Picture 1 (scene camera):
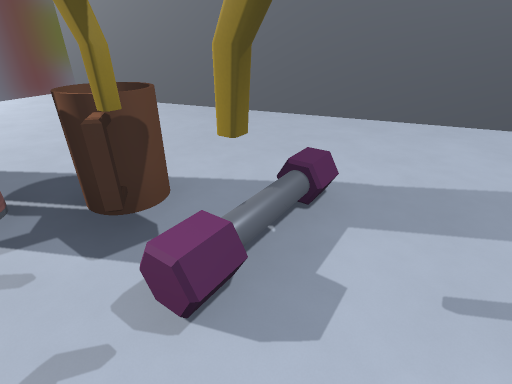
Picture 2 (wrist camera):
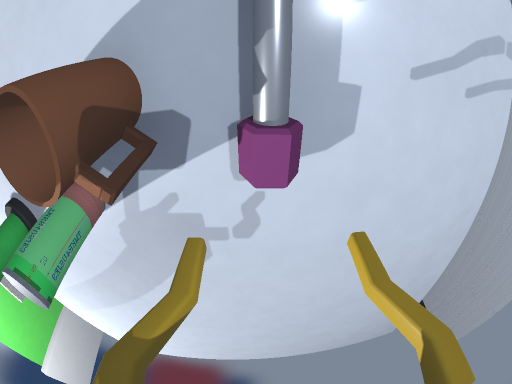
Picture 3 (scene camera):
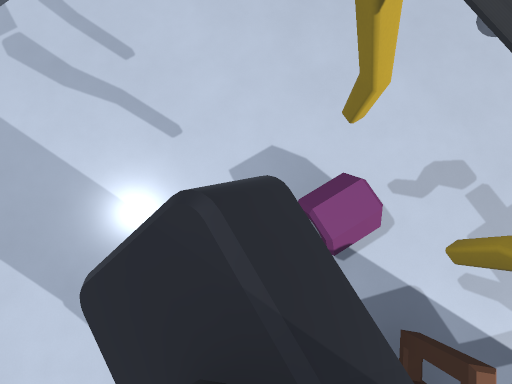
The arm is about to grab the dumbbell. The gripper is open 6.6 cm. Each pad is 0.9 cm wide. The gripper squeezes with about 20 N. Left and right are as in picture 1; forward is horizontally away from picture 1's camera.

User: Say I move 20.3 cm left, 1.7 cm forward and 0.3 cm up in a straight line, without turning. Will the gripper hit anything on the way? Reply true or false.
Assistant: false
